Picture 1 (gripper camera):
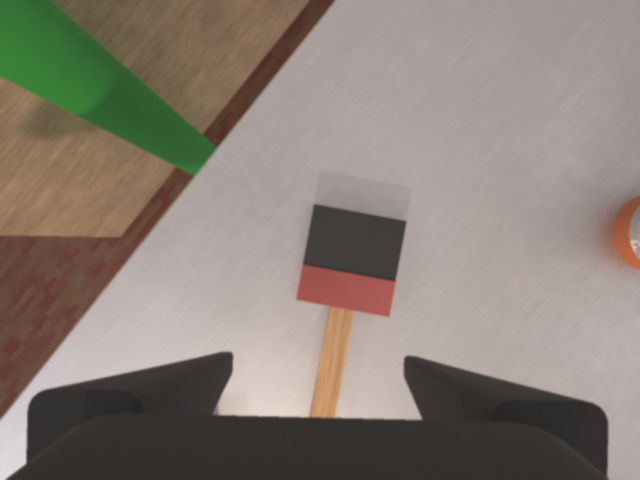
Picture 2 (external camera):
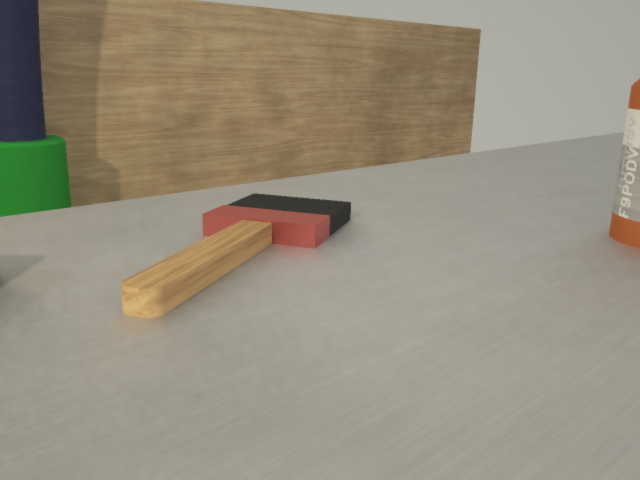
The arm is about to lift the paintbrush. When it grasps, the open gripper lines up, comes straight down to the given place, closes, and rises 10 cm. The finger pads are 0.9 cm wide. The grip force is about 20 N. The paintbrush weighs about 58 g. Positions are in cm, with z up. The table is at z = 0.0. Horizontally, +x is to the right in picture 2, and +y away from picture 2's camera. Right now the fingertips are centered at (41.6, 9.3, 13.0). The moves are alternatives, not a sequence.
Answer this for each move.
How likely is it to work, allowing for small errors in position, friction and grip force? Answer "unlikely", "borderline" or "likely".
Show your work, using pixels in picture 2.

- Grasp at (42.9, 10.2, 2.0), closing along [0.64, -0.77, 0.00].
Open fingertips: (221, 192) and (288, 213)
Their height above the table: 2.0 cm
Way in: clear.
Between the pads: nothing. They close 0.7 cm short of it.
Answer: unlikely

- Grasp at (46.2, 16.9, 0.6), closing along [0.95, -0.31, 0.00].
Open fingertips: (264, 198) and (358, 206)
Their height above the table: 0.6 cm
Way in: clear.
Between the pads: nothing. They close 0.7 cm to the side of it.
Answer: unlikely
